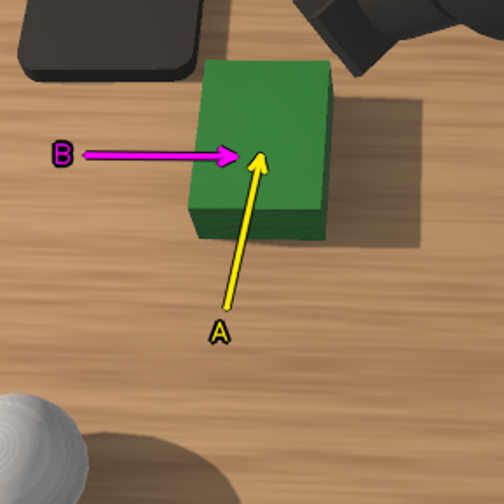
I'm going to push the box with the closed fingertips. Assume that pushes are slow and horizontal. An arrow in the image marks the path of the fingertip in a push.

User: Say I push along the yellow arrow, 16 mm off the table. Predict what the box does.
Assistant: It slides along with almost no turn.
